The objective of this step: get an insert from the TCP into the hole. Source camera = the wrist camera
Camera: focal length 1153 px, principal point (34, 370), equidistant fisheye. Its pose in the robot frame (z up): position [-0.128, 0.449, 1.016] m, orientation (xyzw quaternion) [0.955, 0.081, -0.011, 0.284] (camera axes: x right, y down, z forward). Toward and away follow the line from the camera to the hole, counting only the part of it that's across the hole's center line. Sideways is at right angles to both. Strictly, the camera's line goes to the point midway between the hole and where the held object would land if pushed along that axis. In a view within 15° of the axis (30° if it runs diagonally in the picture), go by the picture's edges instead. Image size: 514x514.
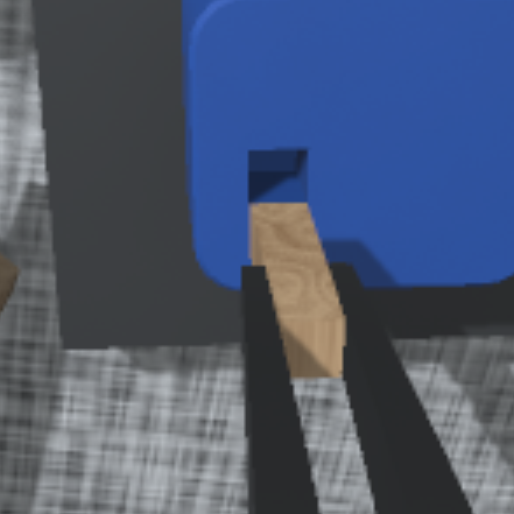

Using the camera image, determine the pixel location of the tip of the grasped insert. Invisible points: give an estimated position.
(278, 228)
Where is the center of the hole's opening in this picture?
(278, 177)
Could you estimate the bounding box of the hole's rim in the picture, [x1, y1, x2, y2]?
[248, 148, 308, 205]
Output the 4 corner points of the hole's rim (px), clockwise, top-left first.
(248, 150), (308, 148), (307, 203), (248, 205)
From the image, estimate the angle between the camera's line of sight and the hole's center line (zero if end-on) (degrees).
24 degrees
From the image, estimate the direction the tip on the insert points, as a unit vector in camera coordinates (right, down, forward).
[0.07, -0.54, 0.84]
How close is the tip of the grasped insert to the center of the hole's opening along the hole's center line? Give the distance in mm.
13 mm
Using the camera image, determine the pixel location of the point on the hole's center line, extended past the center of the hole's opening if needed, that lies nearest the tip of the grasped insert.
(290, 216)
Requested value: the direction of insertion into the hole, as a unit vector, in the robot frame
[0.00, 0.00, -1.00]
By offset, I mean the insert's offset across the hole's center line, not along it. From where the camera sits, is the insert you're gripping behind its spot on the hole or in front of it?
Behind
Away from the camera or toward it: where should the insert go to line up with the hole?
Toward it
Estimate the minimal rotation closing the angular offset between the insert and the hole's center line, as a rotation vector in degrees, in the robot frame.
[0, 0, 0]
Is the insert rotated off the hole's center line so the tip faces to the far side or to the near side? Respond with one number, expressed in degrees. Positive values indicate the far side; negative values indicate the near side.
0
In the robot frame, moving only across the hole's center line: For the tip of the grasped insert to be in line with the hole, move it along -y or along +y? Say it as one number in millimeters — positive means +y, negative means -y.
2
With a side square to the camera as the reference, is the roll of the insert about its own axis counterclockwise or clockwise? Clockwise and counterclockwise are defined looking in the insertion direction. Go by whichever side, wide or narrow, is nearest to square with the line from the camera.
clockwise
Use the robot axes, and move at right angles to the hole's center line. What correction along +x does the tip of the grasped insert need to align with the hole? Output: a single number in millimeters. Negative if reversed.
1
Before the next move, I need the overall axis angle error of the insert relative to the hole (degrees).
0 degrees
